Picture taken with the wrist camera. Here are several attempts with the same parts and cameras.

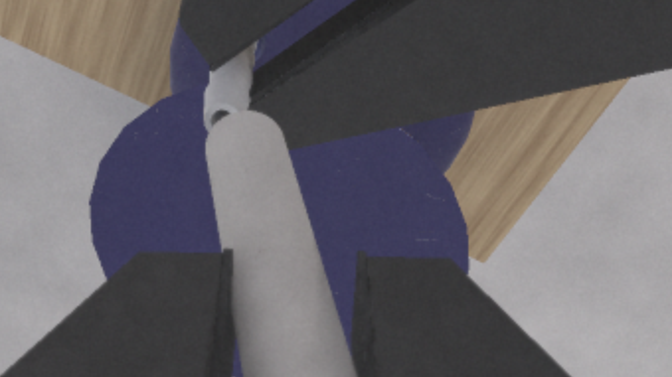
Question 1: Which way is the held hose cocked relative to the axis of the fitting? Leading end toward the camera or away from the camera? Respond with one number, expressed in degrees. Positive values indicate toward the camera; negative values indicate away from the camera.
3
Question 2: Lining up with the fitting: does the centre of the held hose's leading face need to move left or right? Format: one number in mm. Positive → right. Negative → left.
-2.7
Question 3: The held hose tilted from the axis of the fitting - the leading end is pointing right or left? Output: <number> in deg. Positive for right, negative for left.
-10
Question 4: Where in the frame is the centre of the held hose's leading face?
[245, 146]
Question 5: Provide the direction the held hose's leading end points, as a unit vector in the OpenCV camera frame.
[-0.16, -0.65, 0.75]
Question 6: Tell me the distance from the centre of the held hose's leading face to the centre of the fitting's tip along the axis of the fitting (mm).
6.6 mm

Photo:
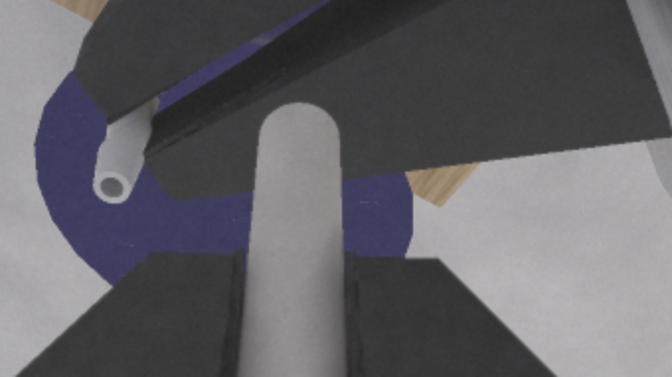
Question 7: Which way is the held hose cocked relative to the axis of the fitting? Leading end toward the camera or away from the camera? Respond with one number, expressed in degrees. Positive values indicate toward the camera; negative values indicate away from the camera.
0
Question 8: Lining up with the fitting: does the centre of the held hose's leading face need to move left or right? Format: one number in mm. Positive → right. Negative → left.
-18.4
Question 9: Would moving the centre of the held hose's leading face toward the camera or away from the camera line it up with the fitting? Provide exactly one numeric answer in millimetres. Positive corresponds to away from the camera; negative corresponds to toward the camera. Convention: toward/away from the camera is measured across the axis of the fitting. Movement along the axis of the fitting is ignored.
11.7
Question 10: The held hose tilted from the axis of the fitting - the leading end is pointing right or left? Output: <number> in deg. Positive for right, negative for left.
0
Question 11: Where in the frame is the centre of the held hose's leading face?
[299, 138]
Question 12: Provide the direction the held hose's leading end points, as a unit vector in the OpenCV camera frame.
[0.01, -0.68, 0.73]
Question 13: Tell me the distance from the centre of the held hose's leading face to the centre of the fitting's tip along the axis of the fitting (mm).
2.2 mm

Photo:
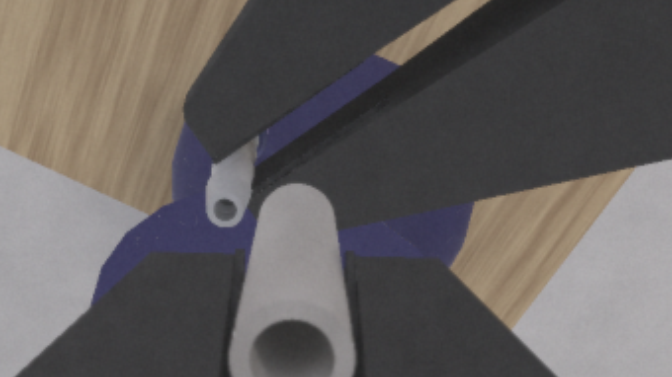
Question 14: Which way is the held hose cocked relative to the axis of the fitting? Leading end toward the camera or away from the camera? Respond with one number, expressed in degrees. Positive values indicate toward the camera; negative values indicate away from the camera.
-9
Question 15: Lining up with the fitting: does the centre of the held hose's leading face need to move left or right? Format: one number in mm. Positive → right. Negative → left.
-7.9
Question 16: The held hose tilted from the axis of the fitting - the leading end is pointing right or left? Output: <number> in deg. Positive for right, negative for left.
1
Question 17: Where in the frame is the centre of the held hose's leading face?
[296, 221]
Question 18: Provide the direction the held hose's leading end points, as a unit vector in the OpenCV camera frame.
[0.00, -0.36, 0.93]
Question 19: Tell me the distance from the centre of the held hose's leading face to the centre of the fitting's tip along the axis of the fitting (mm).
2.2 mm

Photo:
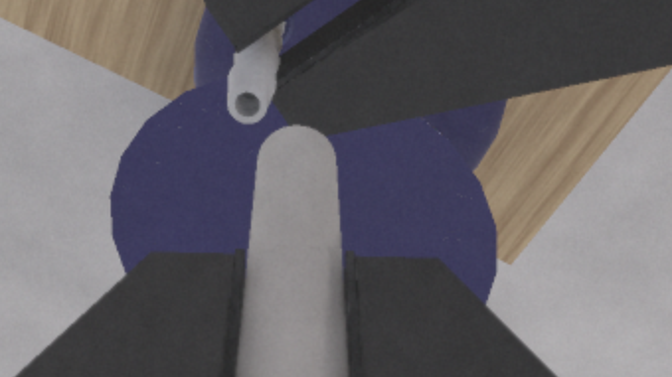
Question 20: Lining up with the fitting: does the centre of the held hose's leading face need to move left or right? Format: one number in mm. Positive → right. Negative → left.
-5.8
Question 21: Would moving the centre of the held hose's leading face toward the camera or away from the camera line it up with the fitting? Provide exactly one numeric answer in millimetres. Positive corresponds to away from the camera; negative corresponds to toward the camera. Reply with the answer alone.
-4.9
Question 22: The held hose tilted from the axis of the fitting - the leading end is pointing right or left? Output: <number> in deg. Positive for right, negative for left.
-1
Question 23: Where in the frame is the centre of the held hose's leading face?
[296, 162]
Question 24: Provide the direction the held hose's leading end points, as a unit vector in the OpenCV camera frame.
[0.00, -0.60, 0.80]
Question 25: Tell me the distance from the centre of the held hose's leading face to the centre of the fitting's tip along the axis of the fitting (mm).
1.0 mm

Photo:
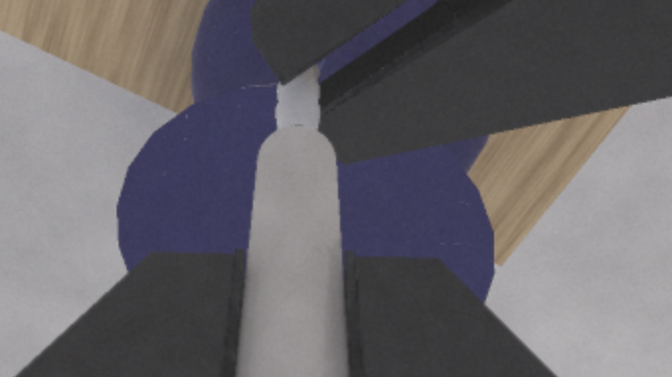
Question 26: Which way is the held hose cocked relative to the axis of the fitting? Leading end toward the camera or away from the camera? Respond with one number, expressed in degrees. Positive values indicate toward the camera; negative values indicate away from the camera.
0
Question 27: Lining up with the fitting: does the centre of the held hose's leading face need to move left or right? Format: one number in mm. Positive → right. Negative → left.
0.0
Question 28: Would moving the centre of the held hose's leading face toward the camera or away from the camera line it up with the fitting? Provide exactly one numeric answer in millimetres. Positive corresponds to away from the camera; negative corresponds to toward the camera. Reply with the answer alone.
0.0
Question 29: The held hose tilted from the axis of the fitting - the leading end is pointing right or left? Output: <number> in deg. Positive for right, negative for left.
0
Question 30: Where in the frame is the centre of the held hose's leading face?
[296, 162]
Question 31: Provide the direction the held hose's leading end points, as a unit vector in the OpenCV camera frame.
[0.00, -0.60, 0.80]
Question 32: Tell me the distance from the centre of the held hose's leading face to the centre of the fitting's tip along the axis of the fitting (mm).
7.0 mm

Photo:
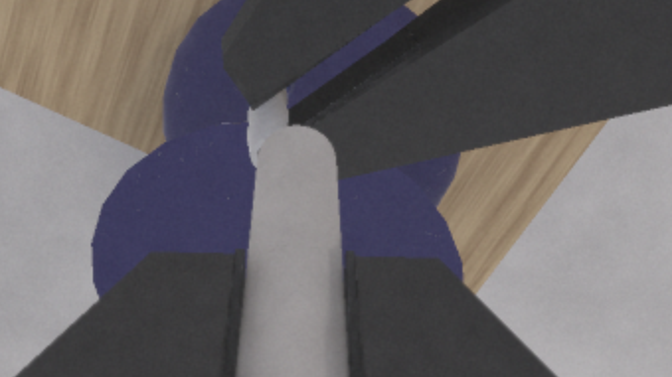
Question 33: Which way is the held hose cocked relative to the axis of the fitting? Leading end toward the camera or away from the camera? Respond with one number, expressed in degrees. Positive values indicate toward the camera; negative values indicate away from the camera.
3
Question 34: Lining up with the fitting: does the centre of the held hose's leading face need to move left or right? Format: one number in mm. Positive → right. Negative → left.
-3.1
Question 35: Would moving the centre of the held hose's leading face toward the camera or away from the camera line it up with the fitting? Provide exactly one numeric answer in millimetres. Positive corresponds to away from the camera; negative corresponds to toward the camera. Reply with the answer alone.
3.0
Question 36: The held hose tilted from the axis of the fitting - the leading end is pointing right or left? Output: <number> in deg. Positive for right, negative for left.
2
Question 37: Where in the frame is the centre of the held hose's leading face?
[296, 162]
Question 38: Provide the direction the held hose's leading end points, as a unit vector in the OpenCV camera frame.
[0.00, -0.60, 0.80]
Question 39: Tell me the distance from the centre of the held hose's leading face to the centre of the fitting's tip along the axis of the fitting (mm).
10.0 mm

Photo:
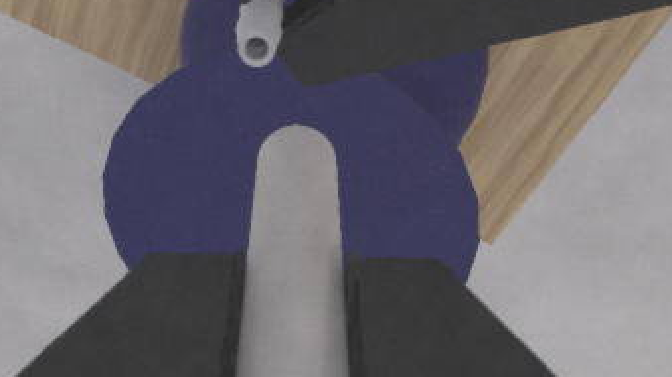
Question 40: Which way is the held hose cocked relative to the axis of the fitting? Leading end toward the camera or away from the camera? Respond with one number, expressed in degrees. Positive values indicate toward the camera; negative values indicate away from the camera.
0
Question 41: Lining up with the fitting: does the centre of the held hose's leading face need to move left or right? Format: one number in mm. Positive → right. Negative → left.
-5.2
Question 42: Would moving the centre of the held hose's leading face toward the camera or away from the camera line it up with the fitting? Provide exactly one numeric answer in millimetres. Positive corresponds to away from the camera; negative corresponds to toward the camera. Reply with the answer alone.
-7.3
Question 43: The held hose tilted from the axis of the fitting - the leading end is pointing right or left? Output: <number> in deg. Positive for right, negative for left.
0
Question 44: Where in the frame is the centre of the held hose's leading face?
[296, 162]
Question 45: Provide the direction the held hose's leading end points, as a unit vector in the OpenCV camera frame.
[0.00, -0.60, 0.80]
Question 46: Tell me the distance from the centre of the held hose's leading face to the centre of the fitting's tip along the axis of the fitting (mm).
12.5 mm

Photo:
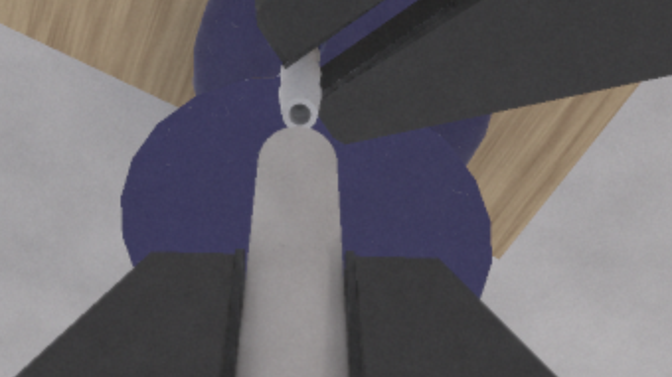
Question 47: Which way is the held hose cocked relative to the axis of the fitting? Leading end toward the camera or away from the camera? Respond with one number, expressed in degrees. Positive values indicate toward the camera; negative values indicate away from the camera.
0
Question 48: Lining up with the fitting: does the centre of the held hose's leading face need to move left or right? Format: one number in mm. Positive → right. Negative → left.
0.2
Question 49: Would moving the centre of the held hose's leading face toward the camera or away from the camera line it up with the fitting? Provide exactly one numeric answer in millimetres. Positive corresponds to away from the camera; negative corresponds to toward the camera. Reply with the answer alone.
0.0
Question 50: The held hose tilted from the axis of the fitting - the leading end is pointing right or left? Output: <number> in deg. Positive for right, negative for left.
0
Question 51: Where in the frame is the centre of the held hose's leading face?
[297, 163]
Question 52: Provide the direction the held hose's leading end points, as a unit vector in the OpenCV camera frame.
[0.01, -0.59, 0.81]
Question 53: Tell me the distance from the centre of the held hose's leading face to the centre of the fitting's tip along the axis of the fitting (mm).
13.5 mm
